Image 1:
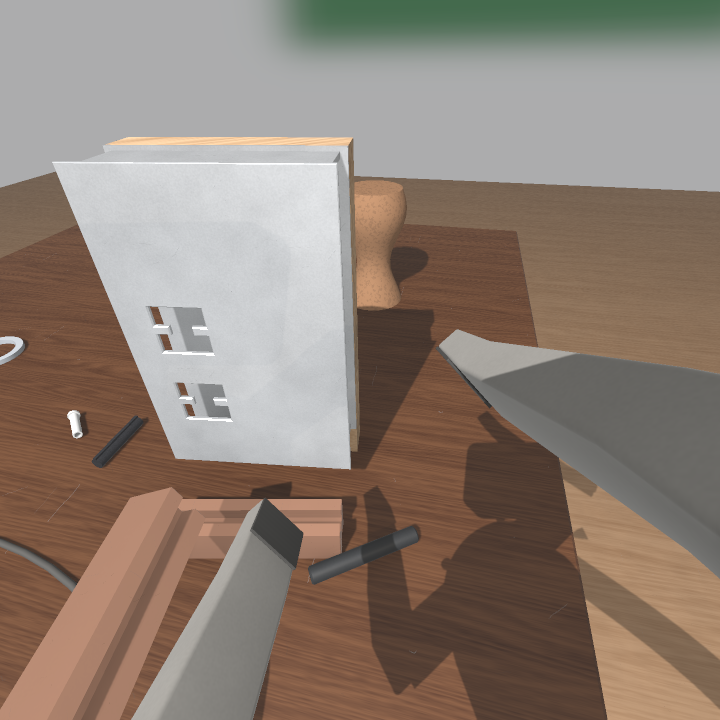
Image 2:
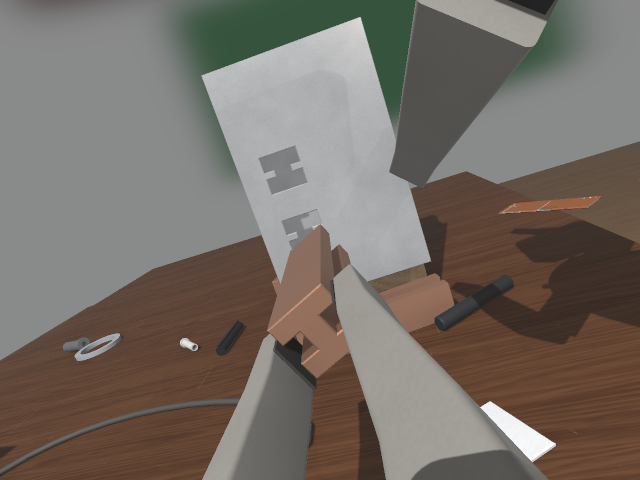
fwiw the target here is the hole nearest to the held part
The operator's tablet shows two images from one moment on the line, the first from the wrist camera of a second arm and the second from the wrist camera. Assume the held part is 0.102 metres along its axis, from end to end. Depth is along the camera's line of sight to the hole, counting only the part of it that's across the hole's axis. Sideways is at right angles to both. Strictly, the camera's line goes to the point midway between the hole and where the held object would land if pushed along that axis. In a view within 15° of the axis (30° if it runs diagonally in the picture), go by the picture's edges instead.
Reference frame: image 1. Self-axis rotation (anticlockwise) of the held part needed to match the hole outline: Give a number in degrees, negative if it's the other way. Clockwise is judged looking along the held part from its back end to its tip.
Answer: -24

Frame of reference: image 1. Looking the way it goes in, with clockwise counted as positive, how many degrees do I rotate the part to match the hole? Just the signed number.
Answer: +24

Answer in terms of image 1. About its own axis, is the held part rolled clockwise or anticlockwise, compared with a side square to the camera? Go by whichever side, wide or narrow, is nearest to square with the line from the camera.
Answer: Clockwise
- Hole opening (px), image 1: (203, 402)
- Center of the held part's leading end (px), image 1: (169, 507)
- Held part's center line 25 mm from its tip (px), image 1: (139, 564)
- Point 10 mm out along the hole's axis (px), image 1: (196, 415)
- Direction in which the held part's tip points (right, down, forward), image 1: [0.08, -0.59, 0.80]
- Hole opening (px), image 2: (305, 232)
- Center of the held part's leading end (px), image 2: (319, 252)
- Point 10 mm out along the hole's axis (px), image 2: (304, 235)
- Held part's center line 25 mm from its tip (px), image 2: (319, 264)
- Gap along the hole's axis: 64.5 mm
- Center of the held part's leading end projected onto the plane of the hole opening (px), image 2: (319, 230)
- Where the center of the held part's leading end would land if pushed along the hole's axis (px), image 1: (221, 405)
